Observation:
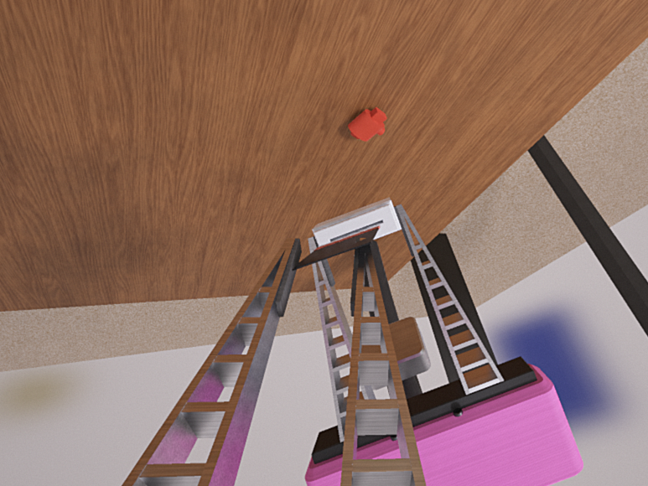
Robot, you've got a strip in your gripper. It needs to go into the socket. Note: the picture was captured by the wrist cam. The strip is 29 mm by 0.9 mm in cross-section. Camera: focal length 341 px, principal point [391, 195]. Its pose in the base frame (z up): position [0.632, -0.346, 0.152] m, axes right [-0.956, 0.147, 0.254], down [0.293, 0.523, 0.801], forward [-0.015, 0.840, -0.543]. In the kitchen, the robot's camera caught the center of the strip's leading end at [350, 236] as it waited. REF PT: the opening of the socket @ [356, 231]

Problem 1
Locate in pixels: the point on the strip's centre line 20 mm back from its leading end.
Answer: [341, 244]
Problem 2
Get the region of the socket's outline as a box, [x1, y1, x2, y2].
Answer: [329, 219, 383, 242]
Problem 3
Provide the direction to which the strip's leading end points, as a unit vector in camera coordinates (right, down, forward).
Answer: [0.04, -0.04, 1.00]
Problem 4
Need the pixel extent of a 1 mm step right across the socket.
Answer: 1.9
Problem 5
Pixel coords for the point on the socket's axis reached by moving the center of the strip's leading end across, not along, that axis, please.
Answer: [352, 241]
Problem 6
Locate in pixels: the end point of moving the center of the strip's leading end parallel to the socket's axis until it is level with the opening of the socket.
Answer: [354, 226]
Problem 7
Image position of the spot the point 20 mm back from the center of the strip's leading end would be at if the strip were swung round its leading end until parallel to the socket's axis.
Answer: [345, 246]
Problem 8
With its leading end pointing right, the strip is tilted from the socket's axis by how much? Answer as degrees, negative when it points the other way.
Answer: 4
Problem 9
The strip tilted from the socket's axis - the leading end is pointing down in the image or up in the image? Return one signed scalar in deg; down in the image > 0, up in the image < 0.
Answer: 2
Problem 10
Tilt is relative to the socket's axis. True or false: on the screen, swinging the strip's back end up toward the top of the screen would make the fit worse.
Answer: True
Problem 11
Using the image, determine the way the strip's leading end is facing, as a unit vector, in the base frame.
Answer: [-0.07, 0.82, -0.57]
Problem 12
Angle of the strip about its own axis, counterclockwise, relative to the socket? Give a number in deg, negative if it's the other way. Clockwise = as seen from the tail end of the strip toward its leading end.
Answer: 0
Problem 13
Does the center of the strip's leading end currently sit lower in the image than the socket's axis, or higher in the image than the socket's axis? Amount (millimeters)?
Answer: 2 mm higher
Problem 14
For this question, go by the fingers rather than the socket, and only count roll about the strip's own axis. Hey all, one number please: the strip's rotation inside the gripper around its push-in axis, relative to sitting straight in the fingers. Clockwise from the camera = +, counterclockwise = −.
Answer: -20°
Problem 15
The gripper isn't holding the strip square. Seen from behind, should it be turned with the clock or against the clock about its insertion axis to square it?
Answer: It should be turned with the clock.
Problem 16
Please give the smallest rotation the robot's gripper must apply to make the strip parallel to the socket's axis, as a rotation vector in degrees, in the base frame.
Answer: [-3, -2, -3]
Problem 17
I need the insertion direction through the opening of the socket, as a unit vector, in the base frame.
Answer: [0.00, 0.79, -0.61]
